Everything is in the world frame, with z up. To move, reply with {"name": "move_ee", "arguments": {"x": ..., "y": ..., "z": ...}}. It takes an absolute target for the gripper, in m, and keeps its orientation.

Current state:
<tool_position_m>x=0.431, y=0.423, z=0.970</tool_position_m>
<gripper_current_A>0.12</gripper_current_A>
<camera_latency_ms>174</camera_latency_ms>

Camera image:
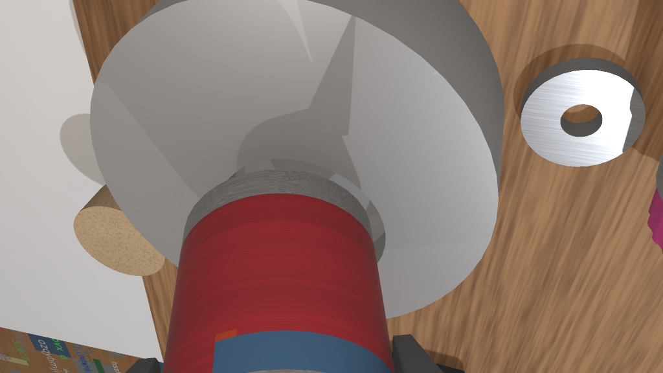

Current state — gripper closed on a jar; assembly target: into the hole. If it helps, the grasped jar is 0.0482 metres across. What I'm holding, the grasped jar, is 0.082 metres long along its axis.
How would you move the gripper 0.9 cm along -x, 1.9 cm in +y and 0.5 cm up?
{"name": "move_ee", "arguments": {"x": 0.422, "y": 0.442, "z": 0.975}}

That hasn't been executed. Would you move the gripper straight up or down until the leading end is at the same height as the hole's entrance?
{"name": "move_ee", "arguments": {"x": 0.431, "y": 0.423, "z": 0.955}}

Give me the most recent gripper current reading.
0.12 A
